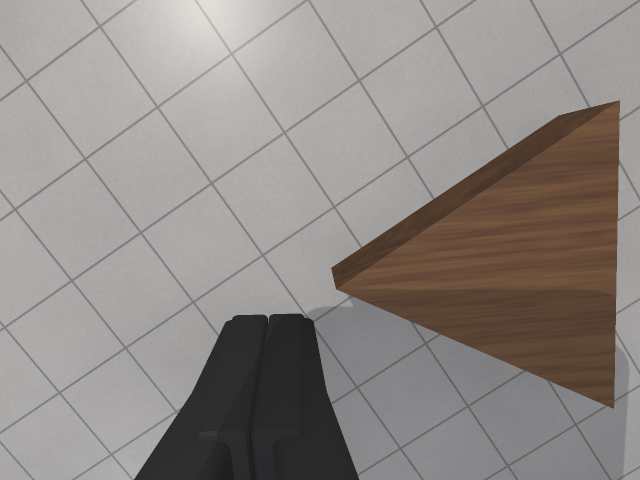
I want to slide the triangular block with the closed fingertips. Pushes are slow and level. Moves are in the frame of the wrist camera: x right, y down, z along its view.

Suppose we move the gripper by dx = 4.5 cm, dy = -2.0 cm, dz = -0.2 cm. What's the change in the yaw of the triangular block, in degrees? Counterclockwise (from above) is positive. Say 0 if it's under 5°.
-30

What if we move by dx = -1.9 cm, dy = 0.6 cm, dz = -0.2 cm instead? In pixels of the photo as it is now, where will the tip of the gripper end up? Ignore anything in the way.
(186, 386)

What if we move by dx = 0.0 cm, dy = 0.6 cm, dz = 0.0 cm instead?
(271, 381)
